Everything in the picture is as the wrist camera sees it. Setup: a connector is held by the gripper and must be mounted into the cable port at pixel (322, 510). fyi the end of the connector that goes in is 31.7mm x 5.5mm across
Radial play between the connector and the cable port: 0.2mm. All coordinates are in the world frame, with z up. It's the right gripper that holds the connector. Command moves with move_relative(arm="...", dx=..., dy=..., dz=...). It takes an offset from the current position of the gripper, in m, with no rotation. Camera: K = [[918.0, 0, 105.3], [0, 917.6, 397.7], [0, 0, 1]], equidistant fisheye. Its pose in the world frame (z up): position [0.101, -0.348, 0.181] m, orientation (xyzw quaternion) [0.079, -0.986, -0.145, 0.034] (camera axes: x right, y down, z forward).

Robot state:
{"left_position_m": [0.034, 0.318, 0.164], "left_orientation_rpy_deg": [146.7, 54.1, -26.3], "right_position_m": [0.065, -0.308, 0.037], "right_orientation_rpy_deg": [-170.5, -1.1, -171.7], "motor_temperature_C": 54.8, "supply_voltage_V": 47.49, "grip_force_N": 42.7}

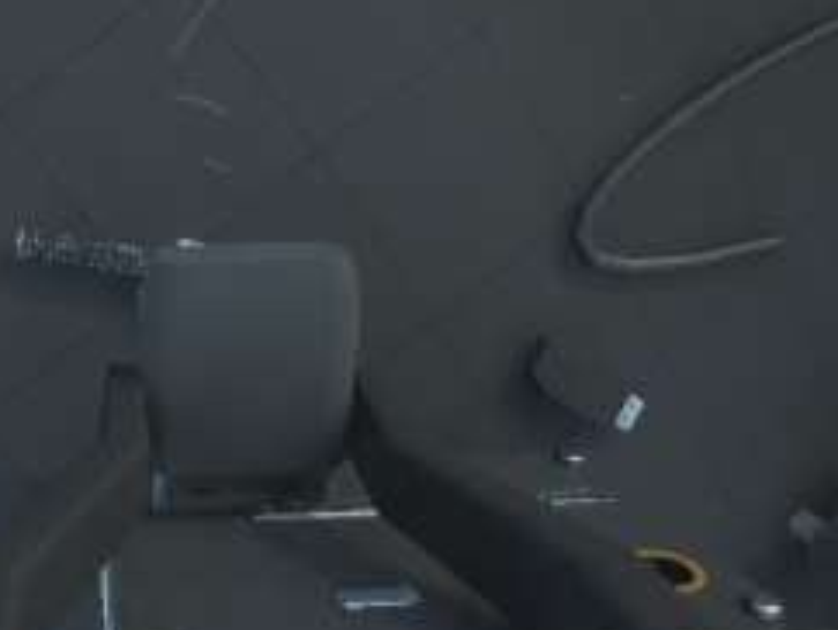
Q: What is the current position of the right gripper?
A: [0.065, -0.308, 0.037]
